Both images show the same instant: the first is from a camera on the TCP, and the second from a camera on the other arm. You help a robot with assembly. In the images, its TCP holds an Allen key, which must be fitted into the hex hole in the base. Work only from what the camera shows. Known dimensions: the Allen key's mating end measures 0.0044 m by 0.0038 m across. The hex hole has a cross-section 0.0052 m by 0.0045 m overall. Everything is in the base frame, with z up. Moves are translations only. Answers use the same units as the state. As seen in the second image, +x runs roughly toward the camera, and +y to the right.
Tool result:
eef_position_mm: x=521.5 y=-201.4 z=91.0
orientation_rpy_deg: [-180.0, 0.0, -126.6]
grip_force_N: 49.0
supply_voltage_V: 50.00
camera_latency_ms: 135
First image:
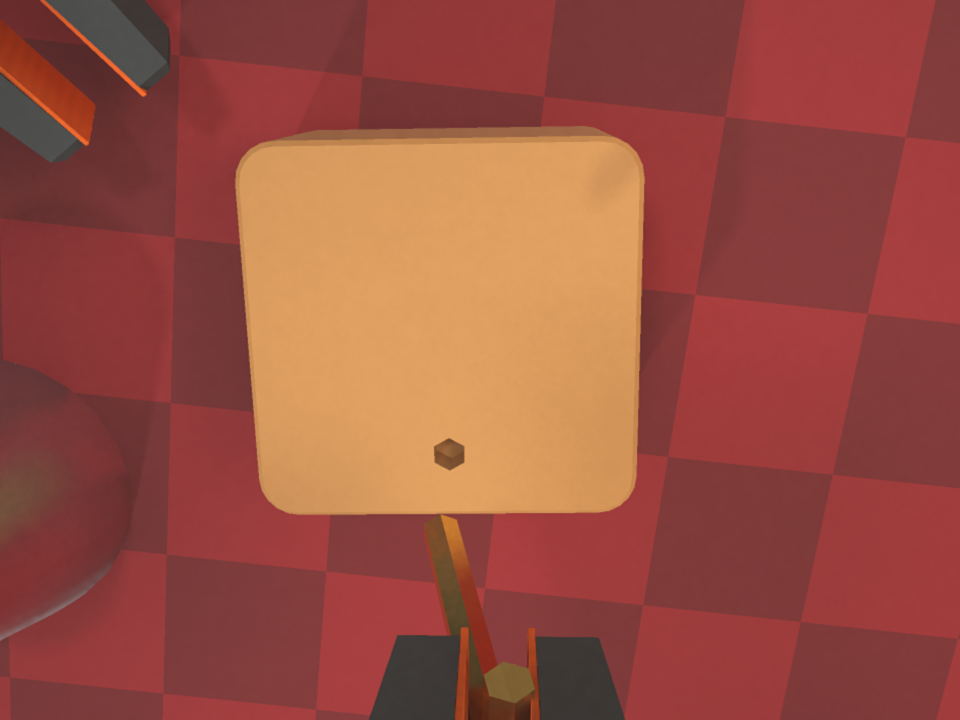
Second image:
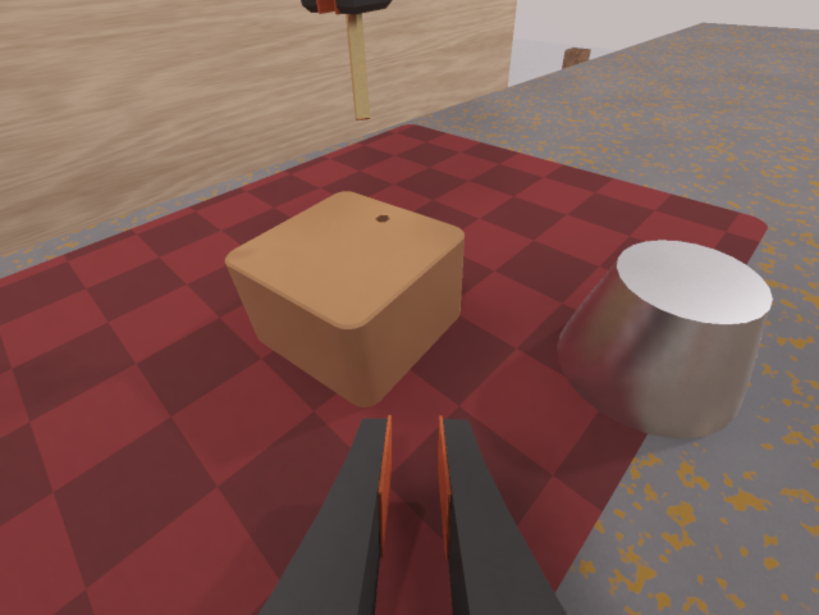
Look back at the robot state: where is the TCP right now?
x=521.5 y=-201.4 z=91.0
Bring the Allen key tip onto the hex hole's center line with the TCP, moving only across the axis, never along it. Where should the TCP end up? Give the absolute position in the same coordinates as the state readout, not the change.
x=519.2 y=-198.9 z=91.0
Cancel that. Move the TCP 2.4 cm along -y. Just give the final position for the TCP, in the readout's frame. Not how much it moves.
x=521.5 y=-225.4 z=91.0
